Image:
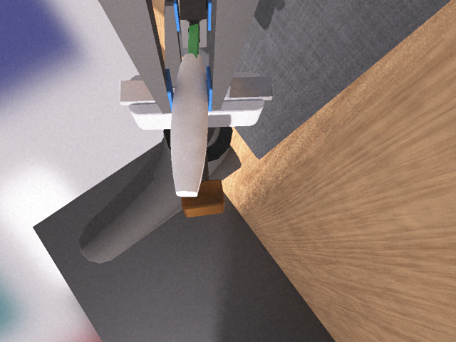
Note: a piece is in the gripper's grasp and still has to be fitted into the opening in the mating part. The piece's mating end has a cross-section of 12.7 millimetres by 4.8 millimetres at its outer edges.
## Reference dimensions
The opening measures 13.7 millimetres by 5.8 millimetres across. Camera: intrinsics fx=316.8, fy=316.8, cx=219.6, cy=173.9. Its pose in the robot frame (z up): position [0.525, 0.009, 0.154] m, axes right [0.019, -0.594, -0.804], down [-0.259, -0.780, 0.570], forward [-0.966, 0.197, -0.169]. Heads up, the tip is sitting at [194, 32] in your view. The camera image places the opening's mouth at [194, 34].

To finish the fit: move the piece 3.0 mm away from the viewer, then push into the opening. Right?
Not yet. Swing the piece's back end 5 degrees to the right, pivoting on its tip. Then make that move, and slide it straight in.
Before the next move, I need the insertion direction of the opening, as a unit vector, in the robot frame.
[0.00, 0.84, -0.54]
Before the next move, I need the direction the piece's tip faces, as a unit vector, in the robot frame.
[-0.01, 0.79, -0.61]
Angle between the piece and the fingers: 90 degrees
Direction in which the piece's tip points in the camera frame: [0.02, -0.96, 0.27]
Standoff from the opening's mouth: 1.2 mm
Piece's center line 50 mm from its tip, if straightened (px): [198, 124]
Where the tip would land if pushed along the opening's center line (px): [194, 30]
